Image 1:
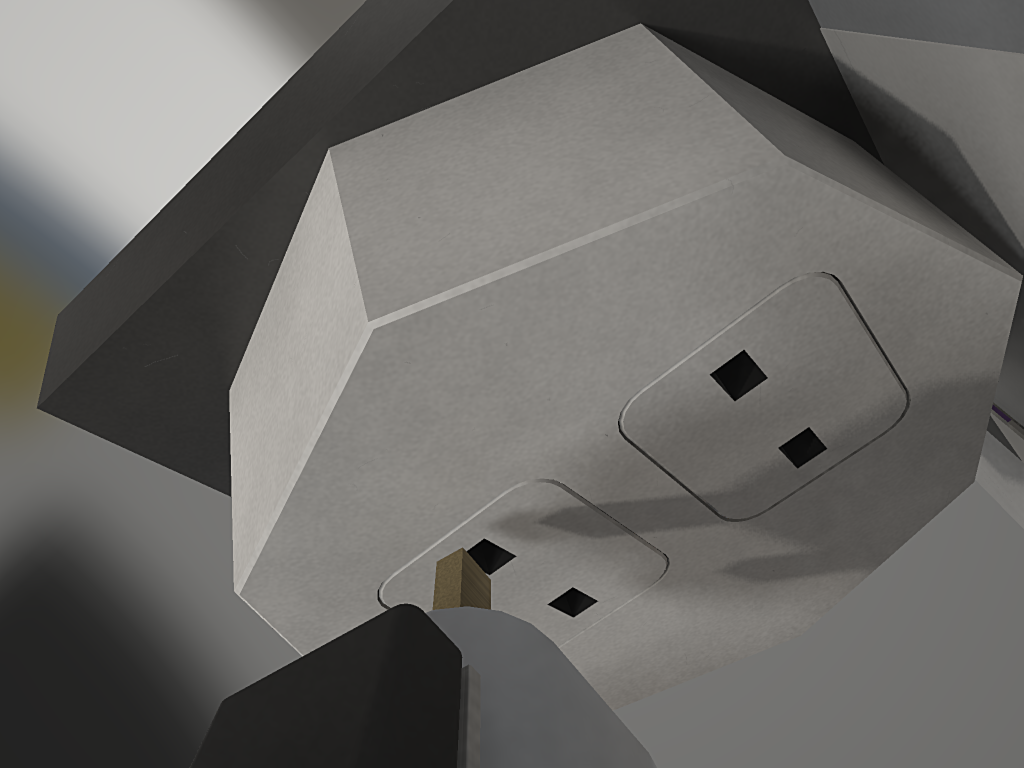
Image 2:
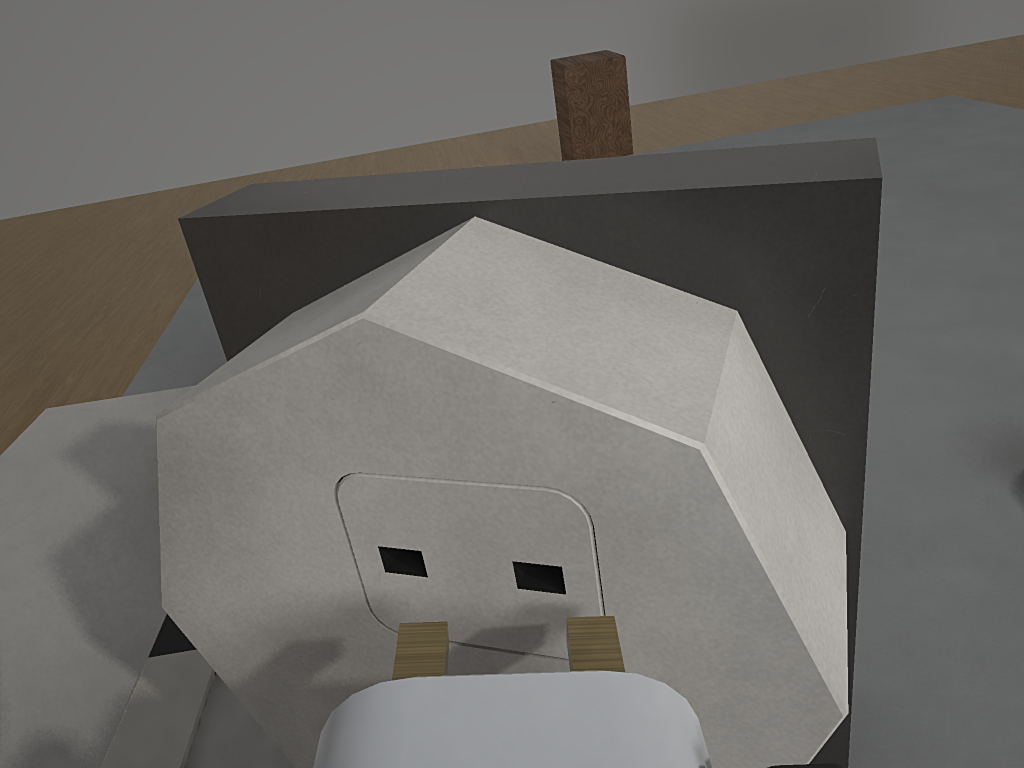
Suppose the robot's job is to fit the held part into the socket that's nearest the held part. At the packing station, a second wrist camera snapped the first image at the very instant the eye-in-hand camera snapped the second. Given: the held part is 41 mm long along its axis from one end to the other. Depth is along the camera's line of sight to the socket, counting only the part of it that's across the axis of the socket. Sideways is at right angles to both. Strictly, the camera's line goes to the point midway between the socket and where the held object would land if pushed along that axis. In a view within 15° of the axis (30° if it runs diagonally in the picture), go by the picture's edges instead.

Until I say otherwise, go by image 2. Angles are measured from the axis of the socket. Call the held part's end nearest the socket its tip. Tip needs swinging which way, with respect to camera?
Toward the camera.

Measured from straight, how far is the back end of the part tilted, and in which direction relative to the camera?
11°, toward the camera

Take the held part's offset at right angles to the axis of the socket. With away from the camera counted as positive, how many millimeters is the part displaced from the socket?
-4.7 mm

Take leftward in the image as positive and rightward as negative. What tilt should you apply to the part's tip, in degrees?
-18°

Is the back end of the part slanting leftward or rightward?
It slants rightward.

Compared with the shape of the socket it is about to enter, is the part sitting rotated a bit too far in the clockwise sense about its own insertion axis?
Yes

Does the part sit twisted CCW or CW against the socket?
It sits twisted 7° CW.

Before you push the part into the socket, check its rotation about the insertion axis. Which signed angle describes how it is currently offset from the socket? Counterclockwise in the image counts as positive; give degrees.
-7°

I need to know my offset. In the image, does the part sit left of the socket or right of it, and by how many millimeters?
Right of it, 8.5 mm

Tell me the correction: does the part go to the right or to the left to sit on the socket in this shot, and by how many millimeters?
To the left, 8.5 millimeters

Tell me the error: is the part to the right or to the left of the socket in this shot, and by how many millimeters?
To the right, 8.5 millimeters
